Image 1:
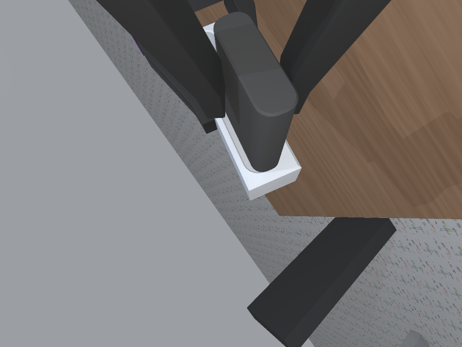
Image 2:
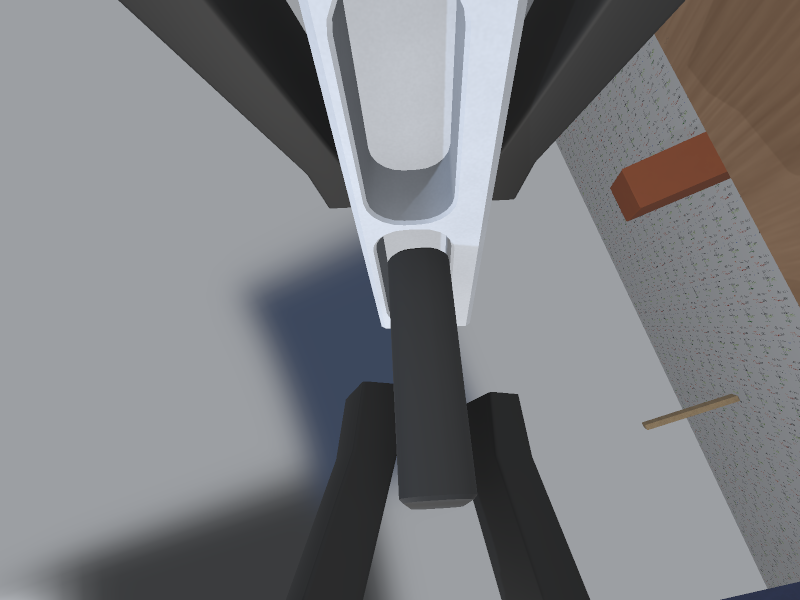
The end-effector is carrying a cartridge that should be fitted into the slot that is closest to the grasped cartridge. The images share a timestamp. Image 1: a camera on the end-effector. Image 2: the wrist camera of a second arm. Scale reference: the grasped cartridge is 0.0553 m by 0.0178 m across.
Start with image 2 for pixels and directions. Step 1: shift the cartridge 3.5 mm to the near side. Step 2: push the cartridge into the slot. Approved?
Not yet. Tilt the cartridge's back end 3° left, pivoting on its leading end. Then make that move, and guide it straight in.

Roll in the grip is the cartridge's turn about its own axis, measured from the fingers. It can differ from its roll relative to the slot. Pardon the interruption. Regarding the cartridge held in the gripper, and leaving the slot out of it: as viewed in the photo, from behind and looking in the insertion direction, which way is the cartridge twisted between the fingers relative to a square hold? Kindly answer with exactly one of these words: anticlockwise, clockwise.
anticlockwise

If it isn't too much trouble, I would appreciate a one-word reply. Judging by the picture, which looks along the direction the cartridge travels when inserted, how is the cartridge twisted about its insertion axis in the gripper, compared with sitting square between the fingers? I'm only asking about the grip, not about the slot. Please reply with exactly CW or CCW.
CCW
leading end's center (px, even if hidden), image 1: (250, 133)
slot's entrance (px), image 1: (246, 130)
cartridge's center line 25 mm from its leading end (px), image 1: (251, 111)
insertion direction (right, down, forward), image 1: [0.10, 0.31, 0.94]
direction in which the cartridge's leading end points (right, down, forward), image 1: [0.06, 0.33, 0.94]
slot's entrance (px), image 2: (416, 284)
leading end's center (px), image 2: (420, 292)
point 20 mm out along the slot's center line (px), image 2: (417, 342)
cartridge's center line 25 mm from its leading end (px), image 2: (426, 364)
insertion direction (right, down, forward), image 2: [-0.01, -0.89, 0.45]
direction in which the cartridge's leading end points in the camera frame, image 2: [-0.05, -0.89, 0.45]
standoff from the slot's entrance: 1.1 mm
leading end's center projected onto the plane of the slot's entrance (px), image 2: (419, 289)
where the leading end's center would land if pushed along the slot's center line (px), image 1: (250, 134)
